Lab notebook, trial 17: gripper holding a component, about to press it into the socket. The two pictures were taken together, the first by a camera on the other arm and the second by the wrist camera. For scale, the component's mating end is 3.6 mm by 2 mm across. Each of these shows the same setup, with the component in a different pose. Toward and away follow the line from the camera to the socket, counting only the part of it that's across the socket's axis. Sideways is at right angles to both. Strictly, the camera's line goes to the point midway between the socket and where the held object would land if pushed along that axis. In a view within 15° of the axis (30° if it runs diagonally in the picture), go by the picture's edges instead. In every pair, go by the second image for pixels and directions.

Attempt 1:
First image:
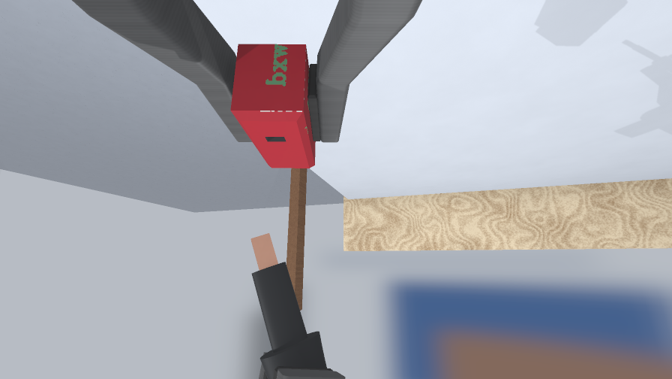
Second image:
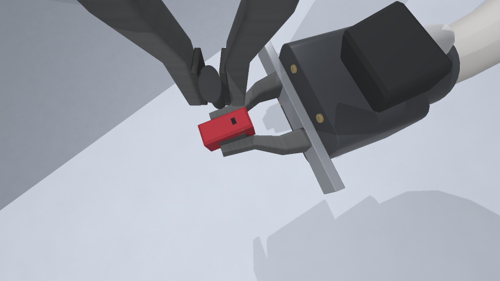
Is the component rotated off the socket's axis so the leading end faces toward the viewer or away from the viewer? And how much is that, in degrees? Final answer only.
20° away
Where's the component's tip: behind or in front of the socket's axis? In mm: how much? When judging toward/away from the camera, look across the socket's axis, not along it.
1.8 mm behind
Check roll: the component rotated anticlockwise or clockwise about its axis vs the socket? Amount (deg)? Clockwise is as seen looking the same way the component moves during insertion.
15° clockwise
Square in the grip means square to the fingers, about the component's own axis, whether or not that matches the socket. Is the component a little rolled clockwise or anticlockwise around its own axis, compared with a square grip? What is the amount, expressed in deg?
7° anticlockwise
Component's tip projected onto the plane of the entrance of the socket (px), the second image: [232, 118]

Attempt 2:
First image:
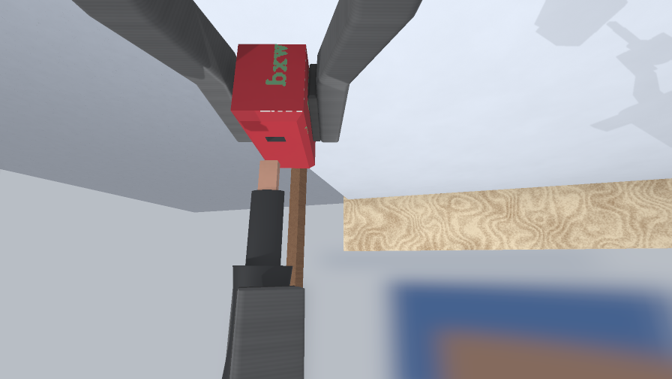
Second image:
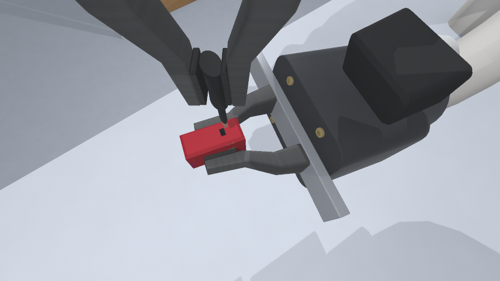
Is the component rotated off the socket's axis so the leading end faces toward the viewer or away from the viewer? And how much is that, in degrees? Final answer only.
0°
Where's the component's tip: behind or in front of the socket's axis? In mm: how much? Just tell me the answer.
0.5 mm behind
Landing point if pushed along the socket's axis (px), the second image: [226, 130]

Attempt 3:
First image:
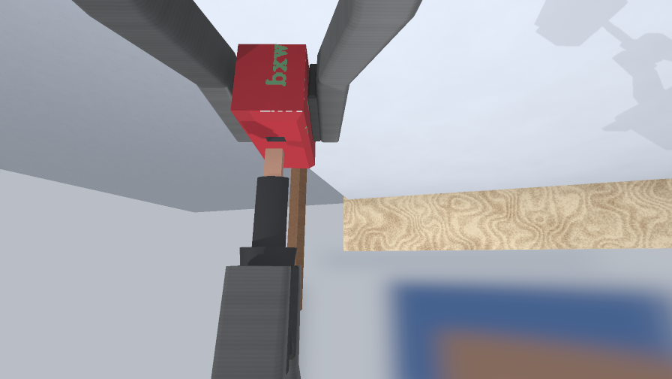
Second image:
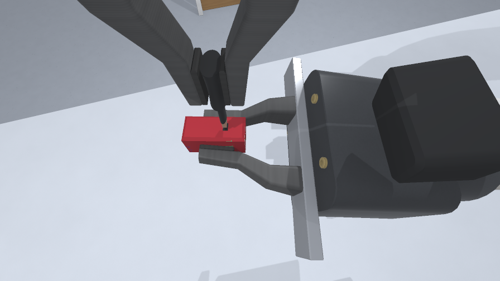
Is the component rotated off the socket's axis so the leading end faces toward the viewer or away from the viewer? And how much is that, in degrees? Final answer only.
0°
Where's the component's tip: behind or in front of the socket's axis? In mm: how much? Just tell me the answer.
0.0 mm
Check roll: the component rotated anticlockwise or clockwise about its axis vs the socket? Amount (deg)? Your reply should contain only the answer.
0°
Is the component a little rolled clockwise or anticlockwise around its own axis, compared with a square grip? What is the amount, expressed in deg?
0°
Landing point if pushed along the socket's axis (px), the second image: [225, 127]

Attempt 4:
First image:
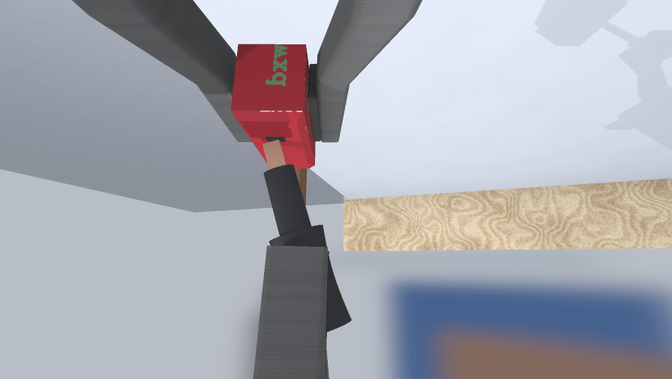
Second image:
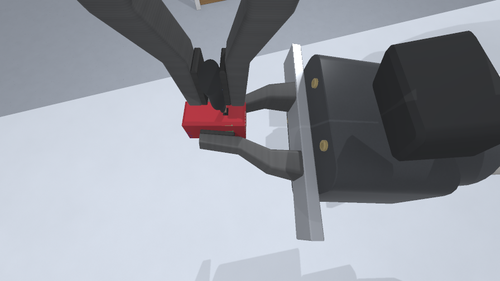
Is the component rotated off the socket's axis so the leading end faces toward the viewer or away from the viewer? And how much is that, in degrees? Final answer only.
18° away
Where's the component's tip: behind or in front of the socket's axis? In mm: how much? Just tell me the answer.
1.1 mm behind
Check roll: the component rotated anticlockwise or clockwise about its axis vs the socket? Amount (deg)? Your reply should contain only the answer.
0°
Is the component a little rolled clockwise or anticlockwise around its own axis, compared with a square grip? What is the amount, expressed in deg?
0°
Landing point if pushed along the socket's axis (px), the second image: [224, 109]

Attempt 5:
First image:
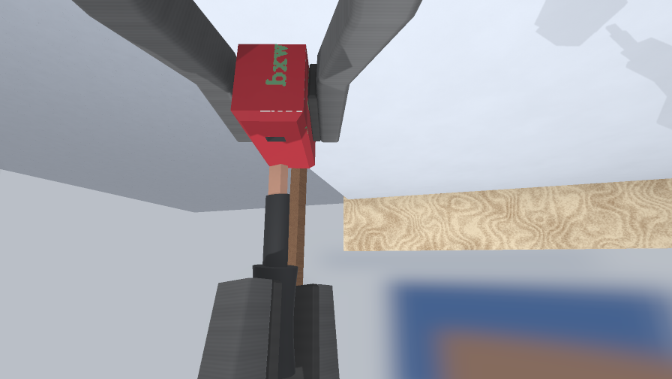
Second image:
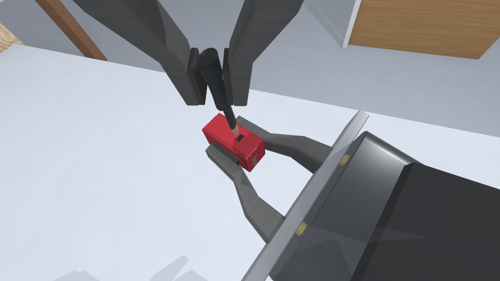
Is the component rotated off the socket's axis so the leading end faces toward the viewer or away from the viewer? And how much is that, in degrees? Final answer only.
4° toward
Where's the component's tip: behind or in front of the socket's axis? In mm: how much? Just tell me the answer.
0.6 mm in front
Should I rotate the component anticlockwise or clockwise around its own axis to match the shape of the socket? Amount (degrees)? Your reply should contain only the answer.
37° clockwise
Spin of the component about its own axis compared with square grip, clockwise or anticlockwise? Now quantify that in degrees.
1° clockwise
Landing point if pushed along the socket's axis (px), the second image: [238, 139]
